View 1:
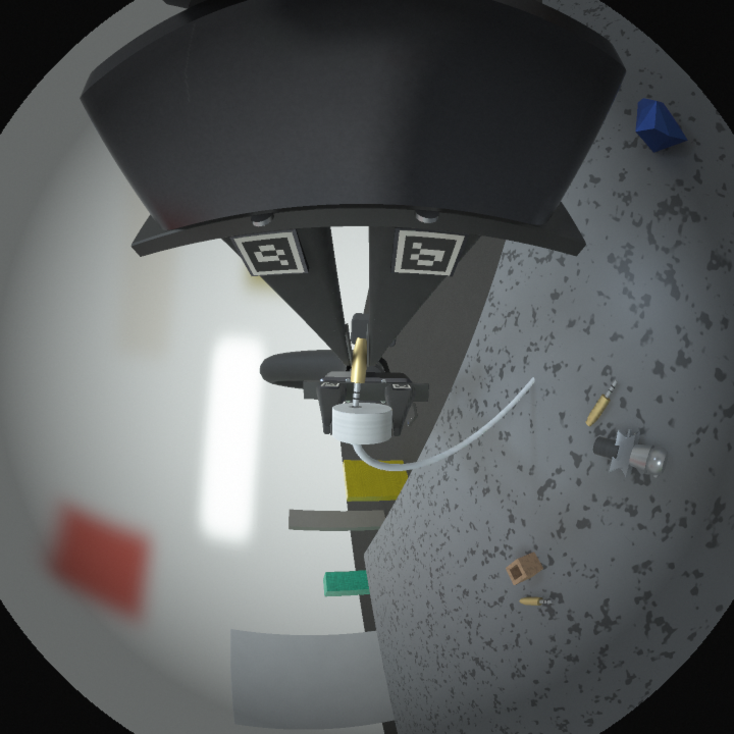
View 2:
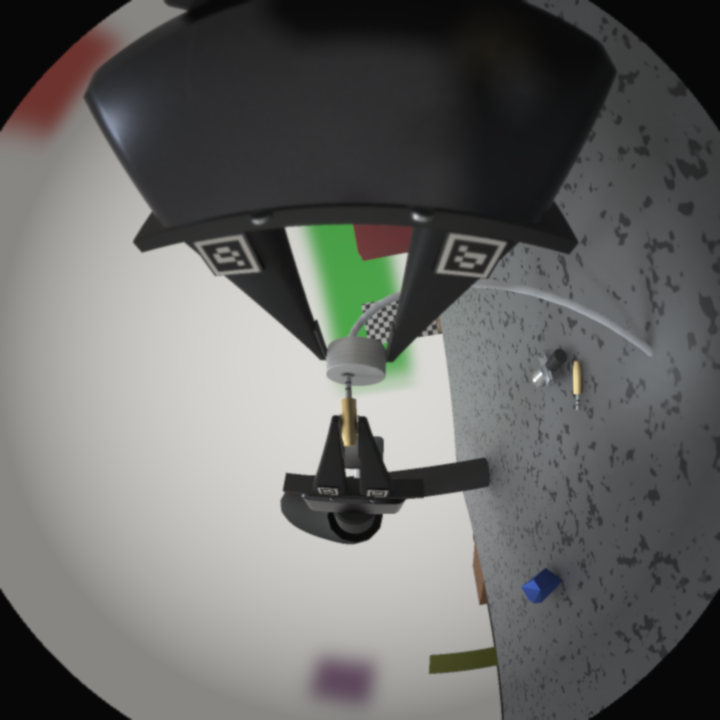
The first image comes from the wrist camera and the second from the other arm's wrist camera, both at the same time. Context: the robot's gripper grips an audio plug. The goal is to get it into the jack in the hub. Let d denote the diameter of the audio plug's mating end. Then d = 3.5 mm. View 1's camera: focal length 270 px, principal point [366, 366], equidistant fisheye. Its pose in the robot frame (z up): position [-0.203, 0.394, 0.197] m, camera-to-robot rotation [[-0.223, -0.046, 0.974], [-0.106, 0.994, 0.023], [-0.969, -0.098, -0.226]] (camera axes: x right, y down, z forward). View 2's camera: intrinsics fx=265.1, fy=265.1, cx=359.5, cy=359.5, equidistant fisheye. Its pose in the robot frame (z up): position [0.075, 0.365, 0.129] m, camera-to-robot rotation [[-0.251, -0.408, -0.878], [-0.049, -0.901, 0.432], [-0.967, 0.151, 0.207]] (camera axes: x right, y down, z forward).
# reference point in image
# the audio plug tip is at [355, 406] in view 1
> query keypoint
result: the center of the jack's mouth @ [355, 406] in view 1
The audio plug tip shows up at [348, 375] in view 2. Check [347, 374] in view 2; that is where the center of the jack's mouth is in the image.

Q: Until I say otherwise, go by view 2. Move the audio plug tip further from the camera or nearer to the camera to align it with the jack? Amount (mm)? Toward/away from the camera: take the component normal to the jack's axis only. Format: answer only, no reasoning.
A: 0 mm
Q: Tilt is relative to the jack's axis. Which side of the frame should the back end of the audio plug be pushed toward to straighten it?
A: Left
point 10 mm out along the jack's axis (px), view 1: [355, 389]
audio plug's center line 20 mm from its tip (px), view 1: [358, 371]
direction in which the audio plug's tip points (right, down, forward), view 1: [-0.10, 0.99, 0.05]
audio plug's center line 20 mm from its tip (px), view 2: [349, 410]
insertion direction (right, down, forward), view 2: [0.04, -0.91, 0.41]
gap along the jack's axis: 0 mm
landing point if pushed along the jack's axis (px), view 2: [348, 374]
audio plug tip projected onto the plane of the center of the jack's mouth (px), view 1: [355, 406]
